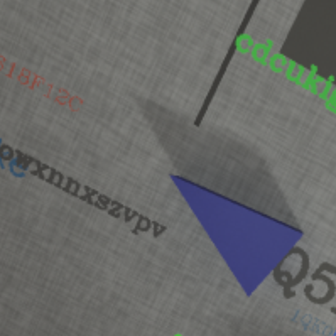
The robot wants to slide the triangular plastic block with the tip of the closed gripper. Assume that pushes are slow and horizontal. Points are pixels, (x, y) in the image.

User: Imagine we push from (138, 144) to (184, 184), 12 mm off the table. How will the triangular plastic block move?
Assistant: It slides along with almost no turn.
